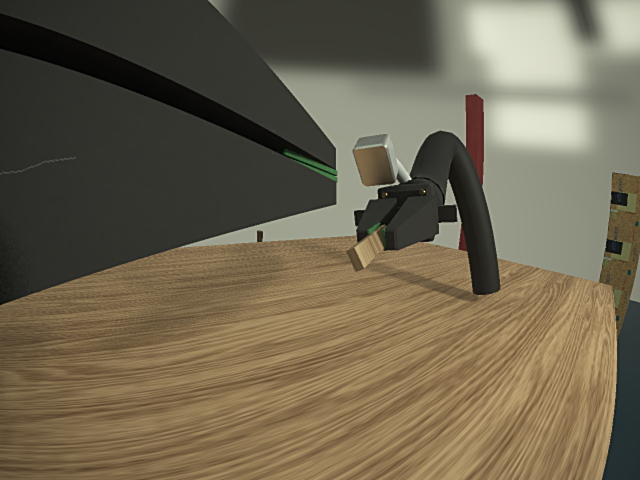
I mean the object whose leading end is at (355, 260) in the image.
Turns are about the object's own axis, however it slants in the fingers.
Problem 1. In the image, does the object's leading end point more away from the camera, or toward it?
toward

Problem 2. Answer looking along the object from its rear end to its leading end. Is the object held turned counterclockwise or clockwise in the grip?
clockwise

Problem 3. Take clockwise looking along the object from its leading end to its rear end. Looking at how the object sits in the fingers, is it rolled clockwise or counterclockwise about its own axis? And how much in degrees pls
counterclockwise, 20°
